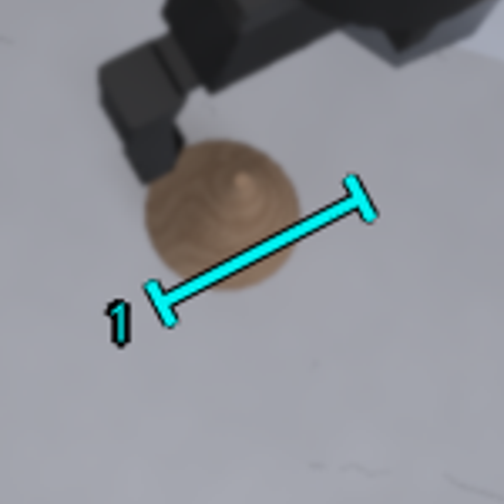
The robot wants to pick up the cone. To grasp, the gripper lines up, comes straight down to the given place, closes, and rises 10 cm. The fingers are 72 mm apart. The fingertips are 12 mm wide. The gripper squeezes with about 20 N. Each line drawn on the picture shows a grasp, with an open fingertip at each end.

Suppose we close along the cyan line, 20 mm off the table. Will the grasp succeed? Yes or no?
No
